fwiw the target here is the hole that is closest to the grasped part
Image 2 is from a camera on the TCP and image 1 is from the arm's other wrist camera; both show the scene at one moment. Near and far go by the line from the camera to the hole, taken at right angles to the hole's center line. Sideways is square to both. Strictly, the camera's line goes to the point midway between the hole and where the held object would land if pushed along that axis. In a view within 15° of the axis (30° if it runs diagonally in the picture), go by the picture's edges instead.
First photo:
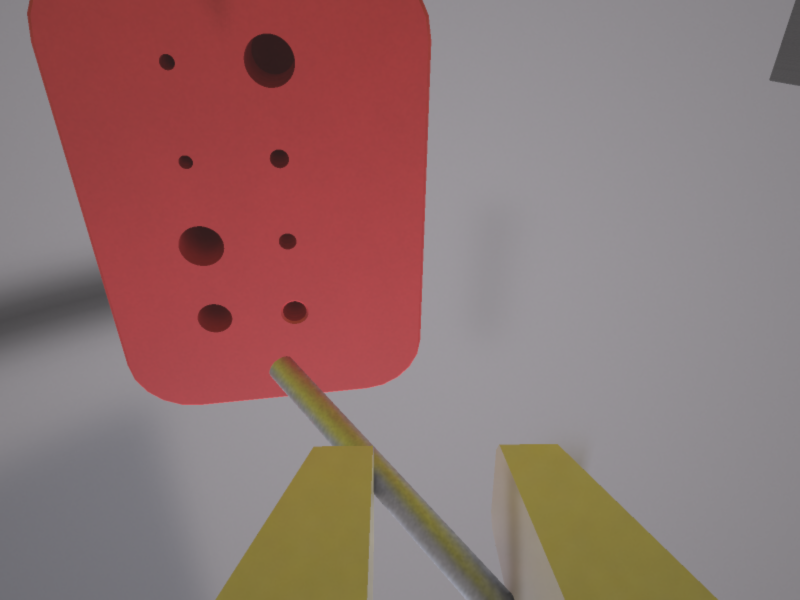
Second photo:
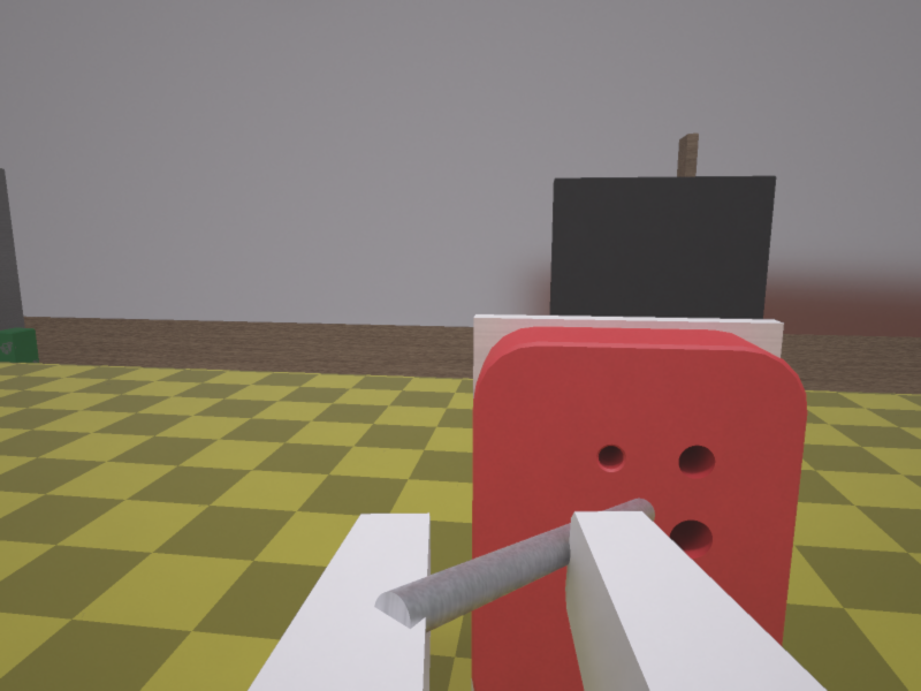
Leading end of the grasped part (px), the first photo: (281,367)
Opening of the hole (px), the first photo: (294,312)
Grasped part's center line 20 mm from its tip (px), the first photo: (352,445)
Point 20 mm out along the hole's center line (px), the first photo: (294,371)
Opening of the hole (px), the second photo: (611,458)
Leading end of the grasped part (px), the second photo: (640,512)
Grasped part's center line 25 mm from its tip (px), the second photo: (565,545)
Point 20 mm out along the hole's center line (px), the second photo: (627,503)
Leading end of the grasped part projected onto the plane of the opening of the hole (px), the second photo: (622,465)
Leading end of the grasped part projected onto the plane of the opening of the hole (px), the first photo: (283,307)

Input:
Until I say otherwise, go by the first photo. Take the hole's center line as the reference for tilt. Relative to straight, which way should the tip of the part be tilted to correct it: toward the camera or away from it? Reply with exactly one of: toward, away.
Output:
away

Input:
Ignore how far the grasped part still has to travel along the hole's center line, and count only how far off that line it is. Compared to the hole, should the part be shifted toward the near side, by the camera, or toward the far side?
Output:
Toward the far side, 1 mm.

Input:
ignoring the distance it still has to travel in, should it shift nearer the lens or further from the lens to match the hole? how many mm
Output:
further from the lens, 1 mm

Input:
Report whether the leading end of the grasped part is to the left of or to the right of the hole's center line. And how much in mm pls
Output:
2 mm left

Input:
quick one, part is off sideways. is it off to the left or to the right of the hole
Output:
to the left

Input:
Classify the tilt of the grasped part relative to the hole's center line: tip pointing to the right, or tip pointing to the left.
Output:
Left
